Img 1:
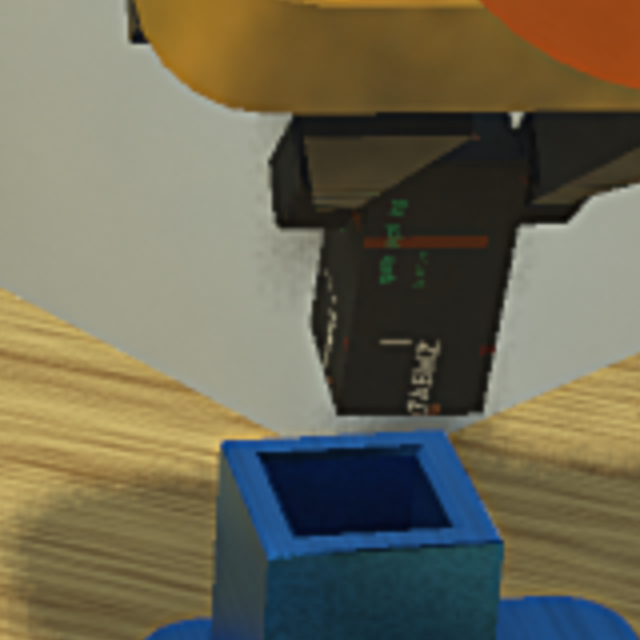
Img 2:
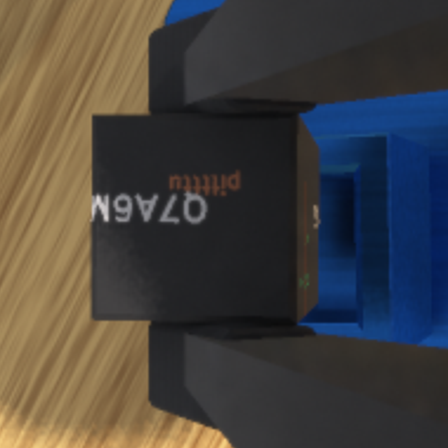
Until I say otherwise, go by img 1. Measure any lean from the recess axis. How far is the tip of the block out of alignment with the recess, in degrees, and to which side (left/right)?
4 degrees, left
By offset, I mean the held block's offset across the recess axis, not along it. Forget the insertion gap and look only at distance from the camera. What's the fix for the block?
Move it toward the camera.
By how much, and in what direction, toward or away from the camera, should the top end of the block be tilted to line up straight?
10° away from the camera
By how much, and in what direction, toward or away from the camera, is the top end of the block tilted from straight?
10° toward the camera
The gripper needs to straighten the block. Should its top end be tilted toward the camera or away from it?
away
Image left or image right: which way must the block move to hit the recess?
Image left
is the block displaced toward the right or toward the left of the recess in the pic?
toward the right
